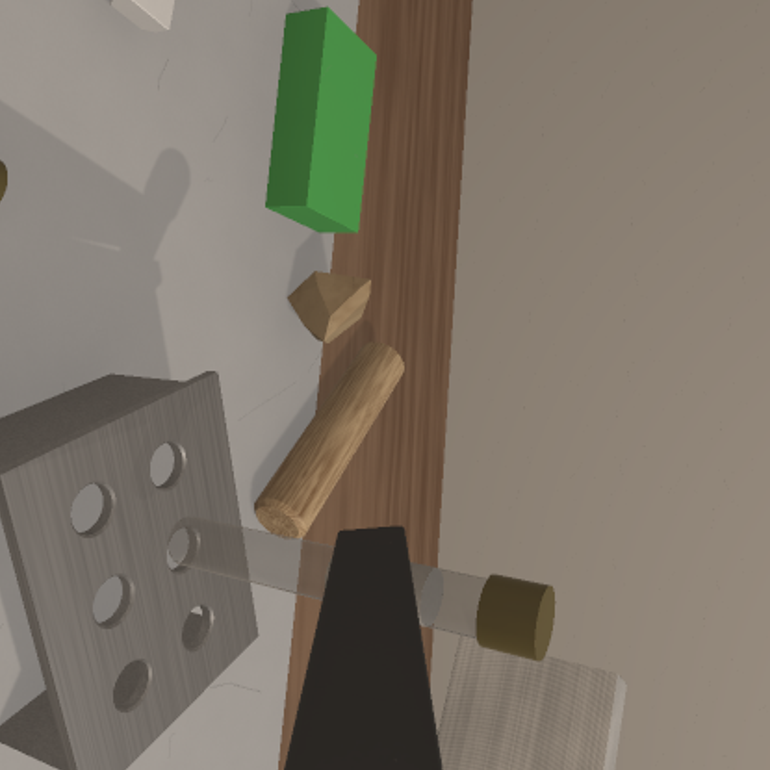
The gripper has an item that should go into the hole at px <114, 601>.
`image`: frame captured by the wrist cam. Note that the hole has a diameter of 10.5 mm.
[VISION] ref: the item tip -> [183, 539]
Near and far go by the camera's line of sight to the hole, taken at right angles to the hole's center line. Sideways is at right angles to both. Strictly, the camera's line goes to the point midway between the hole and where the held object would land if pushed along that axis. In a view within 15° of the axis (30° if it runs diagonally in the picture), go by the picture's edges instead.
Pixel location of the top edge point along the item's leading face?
[190, 518]

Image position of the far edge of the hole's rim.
[131, 604]

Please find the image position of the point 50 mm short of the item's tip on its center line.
[402, 590]

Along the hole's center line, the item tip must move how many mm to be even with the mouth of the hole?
15.6 mm

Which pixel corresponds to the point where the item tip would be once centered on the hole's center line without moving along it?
[169, 617]

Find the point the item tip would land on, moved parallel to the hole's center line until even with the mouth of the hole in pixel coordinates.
[127, 526]

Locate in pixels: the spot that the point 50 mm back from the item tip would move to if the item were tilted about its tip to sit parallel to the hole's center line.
[402, 590]
